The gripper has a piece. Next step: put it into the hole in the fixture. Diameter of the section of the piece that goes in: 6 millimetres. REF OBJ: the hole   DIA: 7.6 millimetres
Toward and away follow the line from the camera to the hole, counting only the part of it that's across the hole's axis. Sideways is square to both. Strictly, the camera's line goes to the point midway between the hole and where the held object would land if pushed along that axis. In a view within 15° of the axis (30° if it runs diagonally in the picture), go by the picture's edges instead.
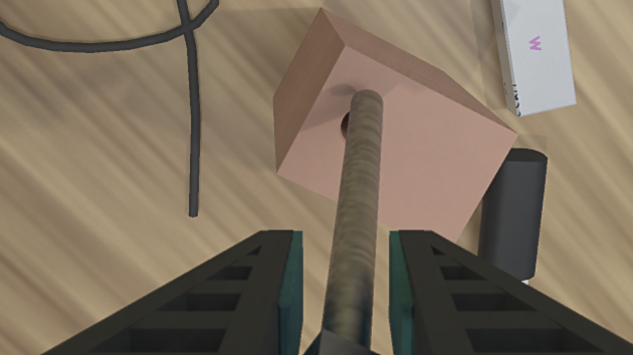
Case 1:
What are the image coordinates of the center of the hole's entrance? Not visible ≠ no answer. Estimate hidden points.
(360, 127)
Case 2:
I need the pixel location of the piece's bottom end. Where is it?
(367, 101)
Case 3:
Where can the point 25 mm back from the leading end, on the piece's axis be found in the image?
(359, 182)
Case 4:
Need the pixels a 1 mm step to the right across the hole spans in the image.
5.2
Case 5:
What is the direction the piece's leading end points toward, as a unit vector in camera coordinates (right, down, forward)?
[0.07, -0.46, 0.89]
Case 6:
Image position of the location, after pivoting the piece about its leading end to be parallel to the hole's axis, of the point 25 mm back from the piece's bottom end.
(390, 142)
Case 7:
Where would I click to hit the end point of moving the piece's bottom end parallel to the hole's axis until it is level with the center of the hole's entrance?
(364, 96)
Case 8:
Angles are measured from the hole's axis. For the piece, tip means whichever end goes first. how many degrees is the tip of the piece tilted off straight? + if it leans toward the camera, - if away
+10°
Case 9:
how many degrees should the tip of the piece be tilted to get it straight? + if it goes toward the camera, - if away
-10°
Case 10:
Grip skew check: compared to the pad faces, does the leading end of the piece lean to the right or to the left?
Right
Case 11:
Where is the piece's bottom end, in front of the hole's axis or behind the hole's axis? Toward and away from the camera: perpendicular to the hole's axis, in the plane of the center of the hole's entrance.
In front
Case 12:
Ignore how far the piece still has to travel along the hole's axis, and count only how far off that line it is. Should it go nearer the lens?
No
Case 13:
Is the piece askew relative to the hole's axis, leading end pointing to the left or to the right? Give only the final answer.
Right
